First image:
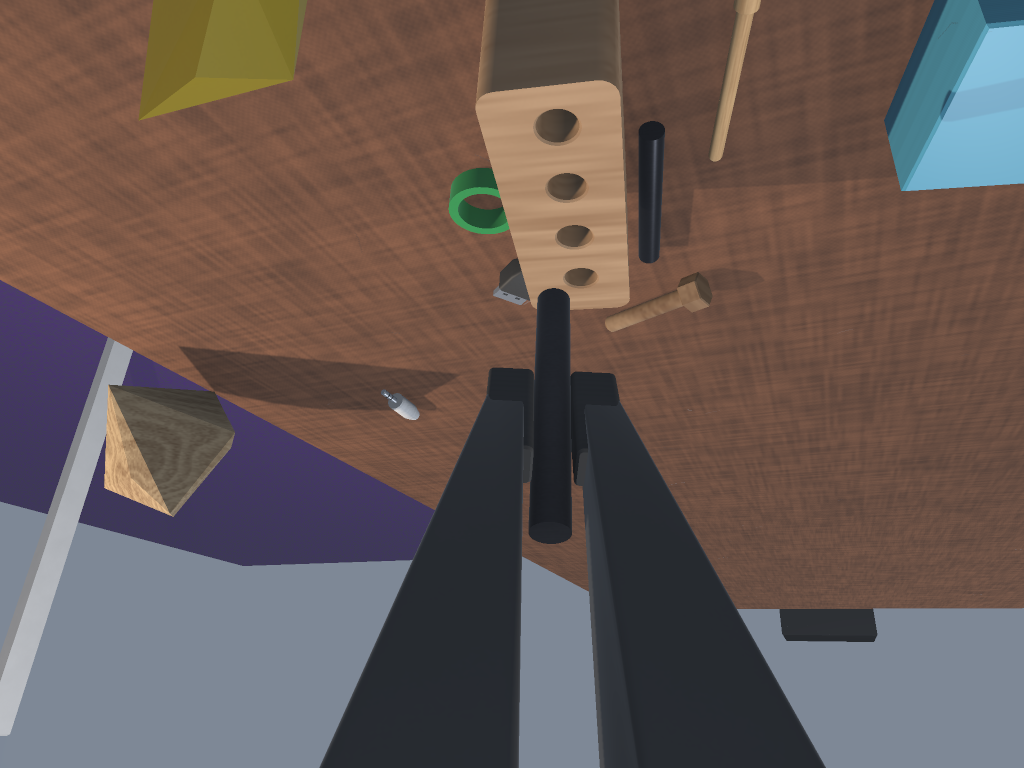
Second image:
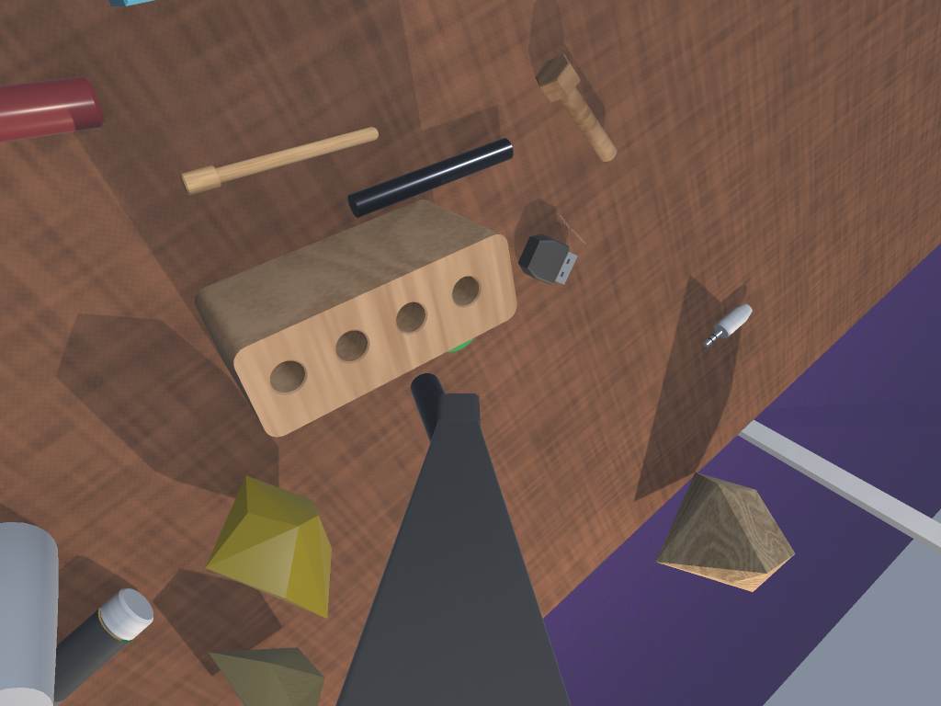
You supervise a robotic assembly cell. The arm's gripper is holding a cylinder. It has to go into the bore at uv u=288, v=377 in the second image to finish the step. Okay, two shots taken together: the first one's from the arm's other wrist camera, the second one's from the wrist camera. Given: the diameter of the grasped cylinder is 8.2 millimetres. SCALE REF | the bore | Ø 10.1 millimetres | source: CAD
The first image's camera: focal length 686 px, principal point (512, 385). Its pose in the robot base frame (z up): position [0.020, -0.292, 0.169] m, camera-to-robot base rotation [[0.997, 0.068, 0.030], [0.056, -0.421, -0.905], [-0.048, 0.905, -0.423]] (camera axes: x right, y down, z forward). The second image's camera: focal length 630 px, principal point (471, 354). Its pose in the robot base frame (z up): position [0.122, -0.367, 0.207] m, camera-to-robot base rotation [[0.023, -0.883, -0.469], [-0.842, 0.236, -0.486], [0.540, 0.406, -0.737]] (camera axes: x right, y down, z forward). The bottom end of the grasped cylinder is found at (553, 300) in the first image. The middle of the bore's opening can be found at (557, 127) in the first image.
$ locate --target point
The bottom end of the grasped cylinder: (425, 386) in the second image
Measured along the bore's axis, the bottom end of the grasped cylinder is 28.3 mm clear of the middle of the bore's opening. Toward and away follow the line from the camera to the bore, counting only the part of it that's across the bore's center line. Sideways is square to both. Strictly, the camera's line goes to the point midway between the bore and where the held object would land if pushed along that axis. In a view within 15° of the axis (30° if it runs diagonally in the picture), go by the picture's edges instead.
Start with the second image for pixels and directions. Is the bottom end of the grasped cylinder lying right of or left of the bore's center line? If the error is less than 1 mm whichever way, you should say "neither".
Right
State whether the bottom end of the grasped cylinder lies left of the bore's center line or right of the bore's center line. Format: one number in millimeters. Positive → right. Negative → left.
26.1
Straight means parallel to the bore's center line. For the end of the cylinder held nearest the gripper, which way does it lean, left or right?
left
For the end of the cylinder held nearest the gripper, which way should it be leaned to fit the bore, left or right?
right
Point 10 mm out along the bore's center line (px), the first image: (556, 161)
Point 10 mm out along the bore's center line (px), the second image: (300, 393)
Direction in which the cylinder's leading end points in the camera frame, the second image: [-0.28, -0.47, 0.84]
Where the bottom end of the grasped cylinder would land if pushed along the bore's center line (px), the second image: (380, 345)
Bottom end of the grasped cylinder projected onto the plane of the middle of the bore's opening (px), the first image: (556, 210)
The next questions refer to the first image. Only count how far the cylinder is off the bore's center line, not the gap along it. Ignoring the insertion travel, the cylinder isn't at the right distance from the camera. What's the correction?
Bring it closer to the camera.
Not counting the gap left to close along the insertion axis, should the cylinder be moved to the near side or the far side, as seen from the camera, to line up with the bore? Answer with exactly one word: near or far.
near
